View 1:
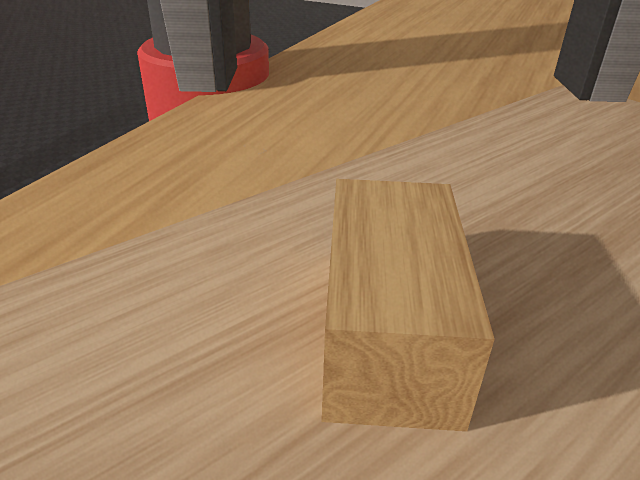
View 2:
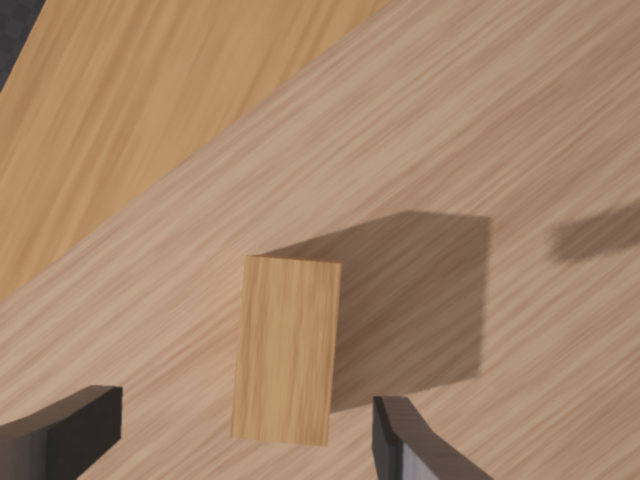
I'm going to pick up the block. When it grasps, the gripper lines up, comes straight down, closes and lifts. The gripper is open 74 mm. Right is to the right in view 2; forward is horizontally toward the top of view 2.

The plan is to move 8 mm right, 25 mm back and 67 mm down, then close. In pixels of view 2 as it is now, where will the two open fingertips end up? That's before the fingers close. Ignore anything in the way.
(208, 415) and (375, 421)

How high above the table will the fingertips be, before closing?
17 mm

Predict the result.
It's held firmly, and lifts cleanly.

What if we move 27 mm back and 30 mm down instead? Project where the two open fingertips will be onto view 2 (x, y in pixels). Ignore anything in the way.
(160, 456) and (364, 465)

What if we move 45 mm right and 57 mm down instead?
(290, 364) and (467, 370)

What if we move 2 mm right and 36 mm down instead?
(173, 377) and (370, 385)

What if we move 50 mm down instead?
(179, 368) and (361, 374)
